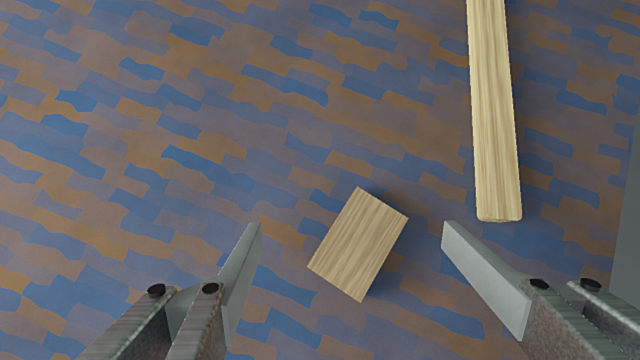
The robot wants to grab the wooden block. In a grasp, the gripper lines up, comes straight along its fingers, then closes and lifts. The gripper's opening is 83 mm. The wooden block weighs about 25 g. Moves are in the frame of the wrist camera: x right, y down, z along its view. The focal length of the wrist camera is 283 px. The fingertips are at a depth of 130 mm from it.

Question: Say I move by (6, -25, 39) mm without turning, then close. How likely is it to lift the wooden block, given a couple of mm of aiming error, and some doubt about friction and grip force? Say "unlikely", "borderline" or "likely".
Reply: unlikely

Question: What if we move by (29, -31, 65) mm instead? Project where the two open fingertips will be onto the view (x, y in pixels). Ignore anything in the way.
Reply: (324, 172) and (444, 171)

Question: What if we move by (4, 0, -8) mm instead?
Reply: (266, 240) and (459, 238)

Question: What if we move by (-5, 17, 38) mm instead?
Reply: (266, 251) and (405, 250)

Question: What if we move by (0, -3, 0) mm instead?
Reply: (262, 230) and (442, 228)
